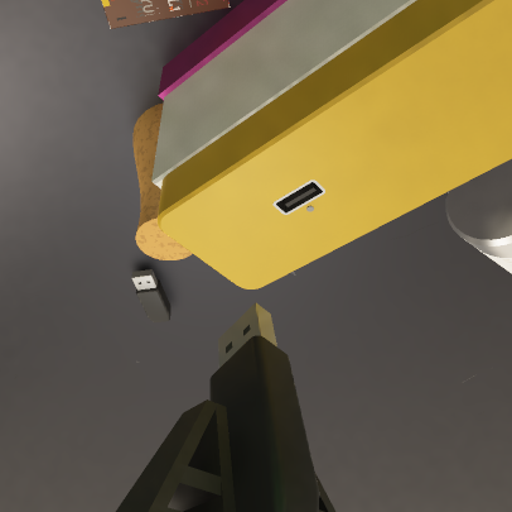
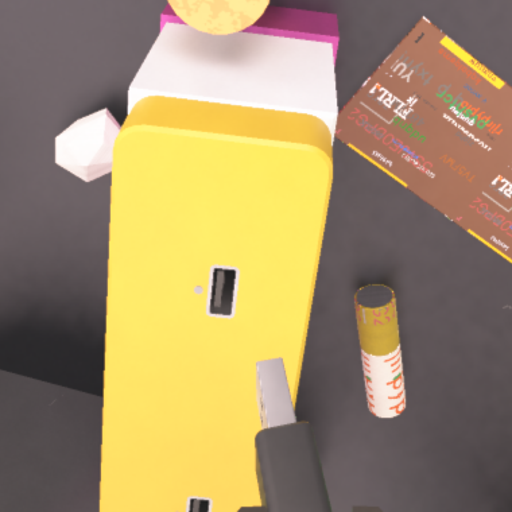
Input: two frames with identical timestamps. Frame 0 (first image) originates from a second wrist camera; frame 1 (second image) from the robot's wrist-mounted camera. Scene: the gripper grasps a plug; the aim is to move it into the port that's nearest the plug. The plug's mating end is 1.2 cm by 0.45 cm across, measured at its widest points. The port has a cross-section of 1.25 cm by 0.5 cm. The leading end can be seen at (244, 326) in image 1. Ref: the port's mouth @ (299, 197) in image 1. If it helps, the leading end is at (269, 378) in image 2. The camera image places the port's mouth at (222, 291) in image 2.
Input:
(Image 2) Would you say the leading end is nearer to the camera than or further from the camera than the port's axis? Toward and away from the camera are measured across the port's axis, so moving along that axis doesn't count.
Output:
Nearer

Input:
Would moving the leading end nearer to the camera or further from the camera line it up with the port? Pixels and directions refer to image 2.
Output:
Further

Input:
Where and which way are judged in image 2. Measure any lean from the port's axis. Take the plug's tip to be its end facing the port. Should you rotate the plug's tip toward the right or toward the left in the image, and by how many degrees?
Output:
Toward the right, 15°

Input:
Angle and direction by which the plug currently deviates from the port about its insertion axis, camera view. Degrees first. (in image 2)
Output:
8° counterclockwise

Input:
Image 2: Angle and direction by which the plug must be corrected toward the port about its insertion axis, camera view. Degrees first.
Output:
8° clockwise

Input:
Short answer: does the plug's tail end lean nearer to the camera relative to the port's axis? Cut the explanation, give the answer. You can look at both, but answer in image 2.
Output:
No

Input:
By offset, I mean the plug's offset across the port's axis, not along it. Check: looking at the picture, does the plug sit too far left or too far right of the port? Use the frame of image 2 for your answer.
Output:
Too far right

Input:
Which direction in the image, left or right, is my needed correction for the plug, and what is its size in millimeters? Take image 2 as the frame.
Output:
Left, 10.8 mm
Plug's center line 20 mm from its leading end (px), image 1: (252, 401)
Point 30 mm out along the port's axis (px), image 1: (316, 292)
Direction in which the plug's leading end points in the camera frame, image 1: [-0.02, -0.29, 0.96]
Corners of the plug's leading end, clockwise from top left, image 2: (255, 360), (282, 355), (281, 394), (256, 399)
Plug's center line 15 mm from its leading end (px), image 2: (286, 464)
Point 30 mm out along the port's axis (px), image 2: (205, 391)
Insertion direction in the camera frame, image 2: [0.00, -0.40, 0.92]
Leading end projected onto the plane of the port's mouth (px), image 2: (277, 249)
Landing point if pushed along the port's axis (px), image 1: (237, 198)
